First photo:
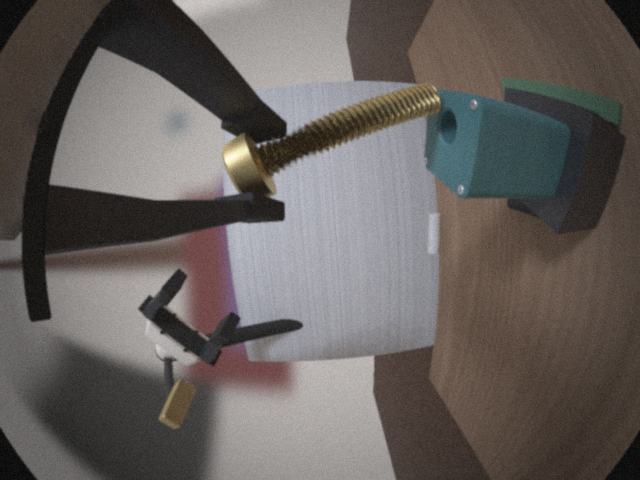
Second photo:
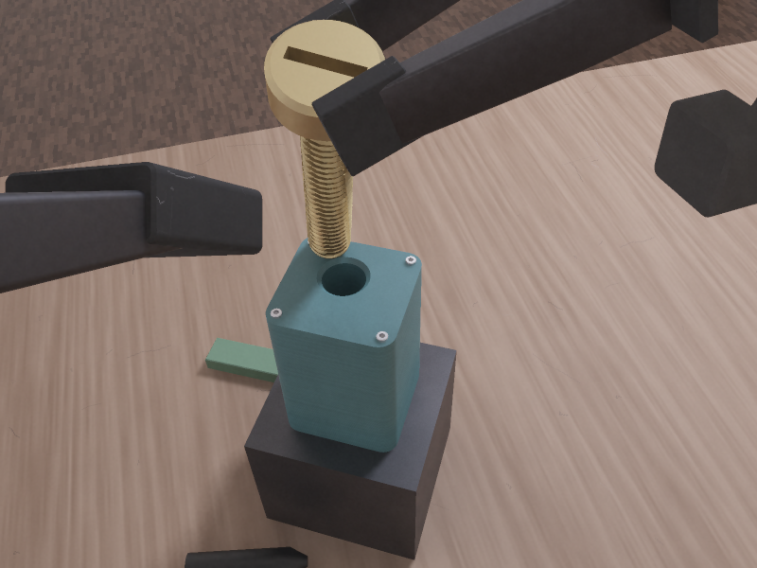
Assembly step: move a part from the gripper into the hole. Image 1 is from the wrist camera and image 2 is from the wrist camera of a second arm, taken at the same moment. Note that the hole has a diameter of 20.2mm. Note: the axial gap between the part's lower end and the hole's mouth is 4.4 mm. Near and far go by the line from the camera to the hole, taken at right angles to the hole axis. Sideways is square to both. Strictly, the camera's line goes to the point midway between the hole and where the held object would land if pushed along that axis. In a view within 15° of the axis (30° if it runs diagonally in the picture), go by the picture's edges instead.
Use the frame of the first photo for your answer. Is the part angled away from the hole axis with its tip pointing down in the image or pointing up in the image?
Up

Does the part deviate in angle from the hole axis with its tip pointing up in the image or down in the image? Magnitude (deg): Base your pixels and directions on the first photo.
18° up
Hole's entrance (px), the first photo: (445, 126)
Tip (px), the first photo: (431, 97)
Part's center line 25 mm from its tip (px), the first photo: (398, 107)
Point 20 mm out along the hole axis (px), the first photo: (415, 124)
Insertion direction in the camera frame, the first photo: [1.00, -0.08, -0.02]
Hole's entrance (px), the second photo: (343, 276)
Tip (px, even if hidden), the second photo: (329, 240)
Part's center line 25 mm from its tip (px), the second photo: (328, 214)
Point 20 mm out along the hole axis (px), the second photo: (340, 244)
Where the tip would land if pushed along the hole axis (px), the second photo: (330, 247)
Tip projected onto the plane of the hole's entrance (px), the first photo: (437, 98)

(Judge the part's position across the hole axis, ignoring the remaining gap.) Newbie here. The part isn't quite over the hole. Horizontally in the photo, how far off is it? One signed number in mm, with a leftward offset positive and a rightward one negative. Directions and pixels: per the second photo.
+4.8 mm

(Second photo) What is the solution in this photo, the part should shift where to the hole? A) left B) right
B

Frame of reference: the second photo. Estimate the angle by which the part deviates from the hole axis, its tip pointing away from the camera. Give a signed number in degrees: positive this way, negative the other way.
20

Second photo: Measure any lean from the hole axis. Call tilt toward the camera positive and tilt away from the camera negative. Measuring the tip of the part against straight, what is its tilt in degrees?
-20°
